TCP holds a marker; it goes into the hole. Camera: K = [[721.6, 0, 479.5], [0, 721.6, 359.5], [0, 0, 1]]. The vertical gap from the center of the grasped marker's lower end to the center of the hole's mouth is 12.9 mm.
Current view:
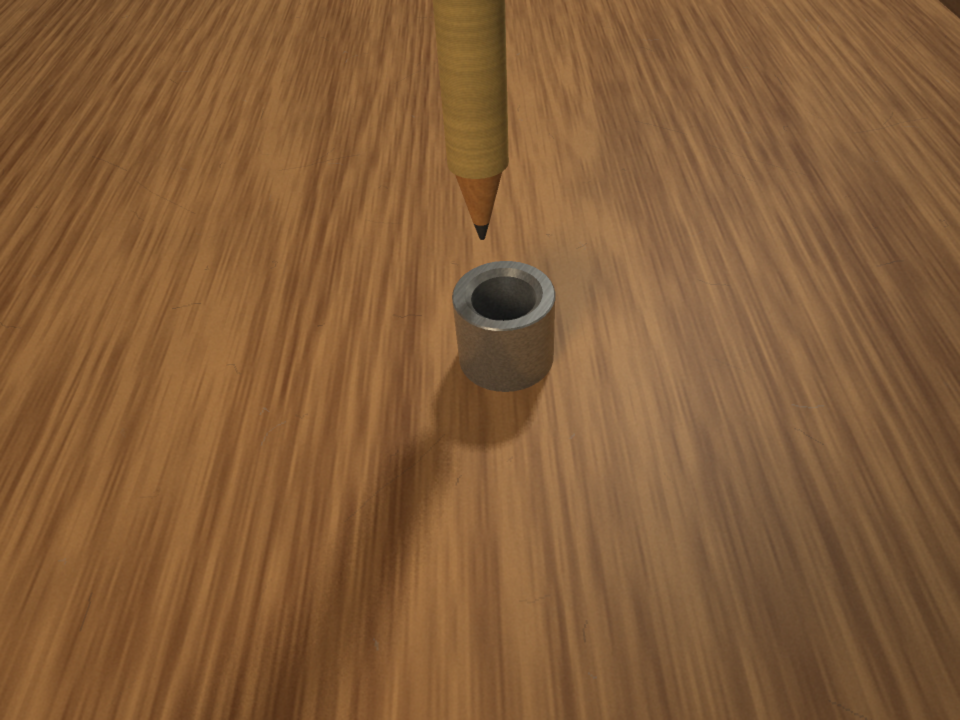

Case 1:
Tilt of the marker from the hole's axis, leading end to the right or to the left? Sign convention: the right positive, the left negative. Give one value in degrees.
0

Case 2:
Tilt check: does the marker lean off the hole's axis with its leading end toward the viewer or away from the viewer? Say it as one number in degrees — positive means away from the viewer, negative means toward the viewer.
-2

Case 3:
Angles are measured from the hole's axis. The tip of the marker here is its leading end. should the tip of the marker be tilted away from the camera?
yes

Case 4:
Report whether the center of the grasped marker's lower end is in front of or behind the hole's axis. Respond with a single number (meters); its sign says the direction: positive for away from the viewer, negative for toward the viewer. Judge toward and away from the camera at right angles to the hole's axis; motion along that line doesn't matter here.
+0.0082

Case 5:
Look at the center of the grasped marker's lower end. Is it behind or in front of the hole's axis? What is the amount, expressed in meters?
0.0082 m behind
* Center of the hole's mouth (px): [503, 293]
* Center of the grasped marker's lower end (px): [482, 238]
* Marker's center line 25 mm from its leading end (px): [477, 154]
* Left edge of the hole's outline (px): [470, 295]
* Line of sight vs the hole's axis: 48 deg
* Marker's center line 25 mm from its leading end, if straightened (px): [476, 156]
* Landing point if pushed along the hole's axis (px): [484, 274]
